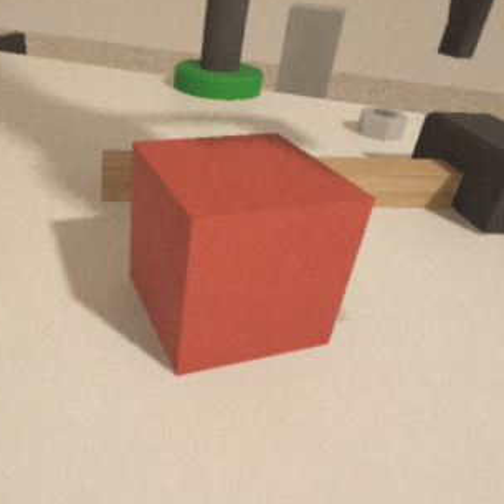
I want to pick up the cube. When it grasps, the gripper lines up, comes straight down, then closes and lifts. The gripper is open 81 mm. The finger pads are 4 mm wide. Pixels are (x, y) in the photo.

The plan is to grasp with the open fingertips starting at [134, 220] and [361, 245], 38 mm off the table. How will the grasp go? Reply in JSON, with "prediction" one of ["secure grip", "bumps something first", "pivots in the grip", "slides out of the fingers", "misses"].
{"prediction": "secure grip"}
